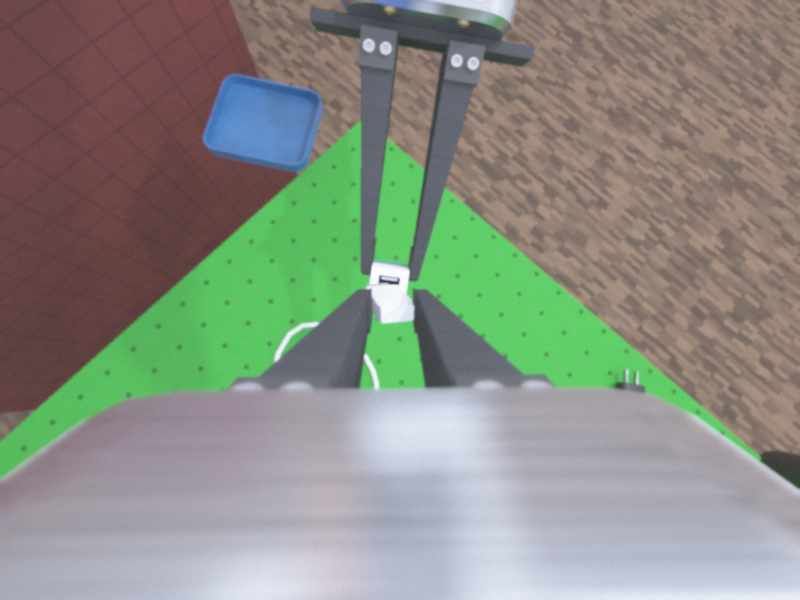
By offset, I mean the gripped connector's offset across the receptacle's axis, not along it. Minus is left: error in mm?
-6 mm
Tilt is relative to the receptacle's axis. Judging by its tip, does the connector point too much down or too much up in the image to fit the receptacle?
up
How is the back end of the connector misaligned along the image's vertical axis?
Tilted down
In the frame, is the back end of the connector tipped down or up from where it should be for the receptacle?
down
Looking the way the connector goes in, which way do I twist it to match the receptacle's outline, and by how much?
Clockwise, 8°
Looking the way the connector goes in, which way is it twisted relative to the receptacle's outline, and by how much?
Counterclockwise, 8°
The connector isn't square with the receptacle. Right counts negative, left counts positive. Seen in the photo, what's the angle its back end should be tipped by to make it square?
14°
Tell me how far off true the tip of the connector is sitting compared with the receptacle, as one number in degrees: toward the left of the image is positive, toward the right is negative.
14°
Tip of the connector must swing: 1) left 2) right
2
